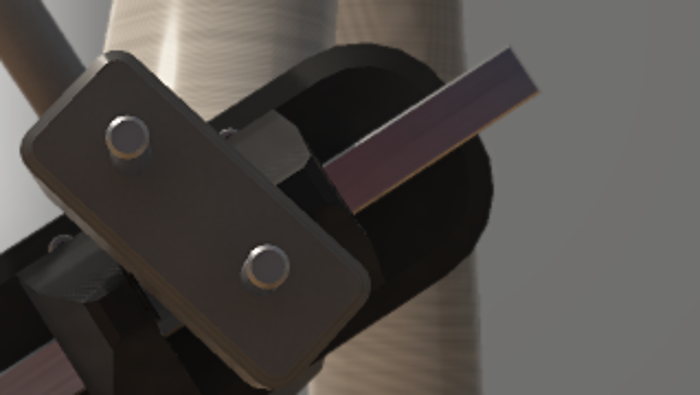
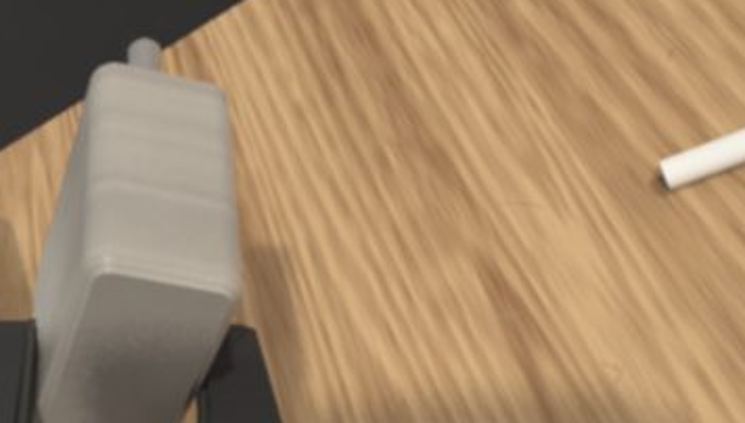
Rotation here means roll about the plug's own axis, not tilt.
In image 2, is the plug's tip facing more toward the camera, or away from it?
Away
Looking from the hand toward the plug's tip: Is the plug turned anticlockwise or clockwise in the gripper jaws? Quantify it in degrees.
15 degrees clockwise
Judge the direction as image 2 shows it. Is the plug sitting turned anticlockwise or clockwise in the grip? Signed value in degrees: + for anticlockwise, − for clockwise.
-15
